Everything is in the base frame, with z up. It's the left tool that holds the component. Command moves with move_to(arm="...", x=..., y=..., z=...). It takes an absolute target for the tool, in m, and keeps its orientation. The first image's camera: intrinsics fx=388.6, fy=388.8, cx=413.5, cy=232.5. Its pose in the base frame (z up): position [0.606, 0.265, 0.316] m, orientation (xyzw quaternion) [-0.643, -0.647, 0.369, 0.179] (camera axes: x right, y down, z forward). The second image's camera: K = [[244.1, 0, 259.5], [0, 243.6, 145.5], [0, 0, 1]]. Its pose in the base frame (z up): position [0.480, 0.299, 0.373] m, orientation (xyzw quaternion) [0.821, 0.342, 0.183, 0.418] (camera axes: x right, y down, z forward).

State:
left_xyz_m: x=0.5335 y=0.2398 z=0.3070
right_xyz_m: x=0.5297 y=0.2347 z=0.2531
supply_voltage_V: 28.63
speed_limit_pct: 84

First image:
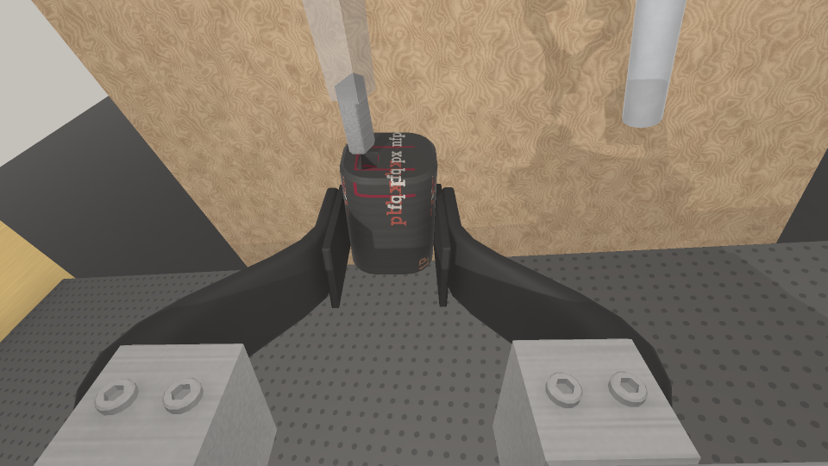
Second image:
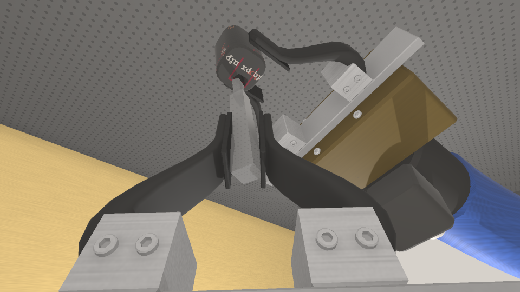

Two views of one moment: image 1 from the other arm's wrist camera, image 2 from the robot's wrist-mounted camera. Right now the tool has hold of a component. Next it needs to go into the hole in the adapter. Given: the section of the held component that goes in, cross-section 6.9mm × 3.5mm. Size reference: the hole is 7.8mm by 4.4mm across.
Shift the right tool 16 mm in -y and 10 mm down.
move_to(arm="right", x=0.5297, y=0.2187, z=0.2431)
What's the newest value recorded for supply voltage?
28.63 V
